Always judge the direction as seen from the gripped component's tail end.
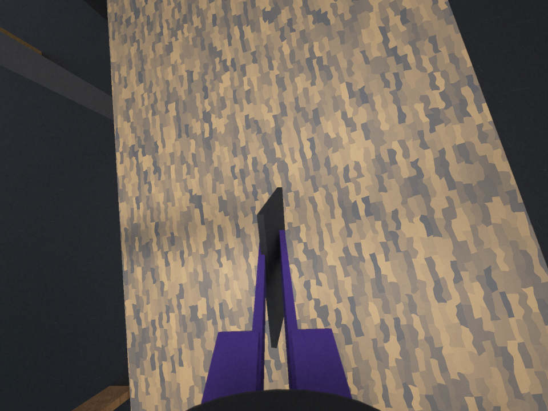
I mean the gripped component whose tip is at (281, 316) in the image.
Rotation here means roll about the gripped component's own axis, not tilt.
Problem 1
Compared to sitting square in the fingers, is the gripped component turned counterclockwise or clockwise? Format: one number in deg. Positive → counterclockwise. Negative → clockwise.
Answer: -14
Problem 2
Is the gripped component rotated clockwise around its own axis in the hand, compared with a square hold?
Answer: yes
